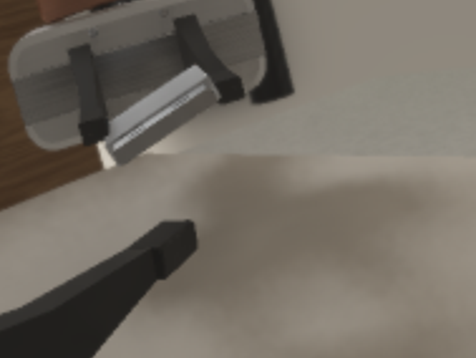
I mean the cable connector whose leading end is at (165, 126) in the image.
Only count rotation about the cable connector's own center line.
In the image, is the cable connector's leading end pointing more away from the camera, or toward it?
Toward
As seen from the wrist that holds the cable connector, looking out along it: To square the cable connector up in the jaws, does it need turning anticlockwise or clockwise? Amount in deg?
17° anticlockwise
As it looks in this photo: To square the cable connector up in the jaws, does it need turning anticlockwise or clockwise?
Clockwise
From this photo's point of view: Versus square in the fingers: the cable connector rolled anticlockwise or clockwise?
Anticlockwise
